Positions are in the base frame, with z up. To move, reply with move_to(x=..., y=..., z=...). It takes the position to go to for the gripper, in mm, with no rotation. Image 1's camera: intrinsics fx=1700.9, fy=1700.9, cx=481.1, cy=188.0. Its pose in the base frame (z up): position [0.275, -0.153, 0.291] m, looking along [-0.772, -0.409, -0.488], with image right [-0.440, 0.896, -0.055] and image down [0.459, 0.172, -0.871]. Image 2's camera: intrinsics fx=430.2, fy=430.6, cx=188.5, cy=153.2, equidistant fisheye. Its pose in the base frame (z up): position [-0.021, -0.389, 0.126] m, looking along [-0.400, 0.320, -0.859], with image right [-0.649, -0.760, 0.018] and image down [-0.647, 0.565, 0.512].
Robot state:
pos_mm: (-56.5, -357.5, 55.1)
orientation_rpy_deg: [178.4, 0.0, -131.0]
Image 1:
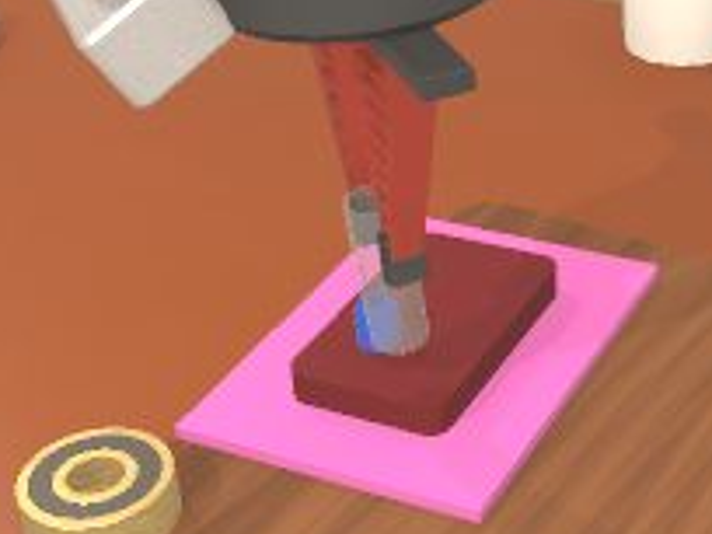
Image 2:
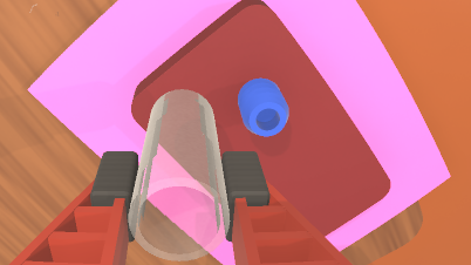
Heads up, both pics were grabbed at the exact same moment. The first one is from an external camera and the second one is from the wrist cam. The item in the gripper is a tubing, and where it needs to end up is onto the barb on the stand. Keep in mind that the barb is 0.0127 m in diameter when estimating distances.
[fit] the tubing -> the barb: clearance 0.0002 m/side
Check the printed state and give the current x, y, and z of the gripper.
(-56.5, -357.5, 55.1)
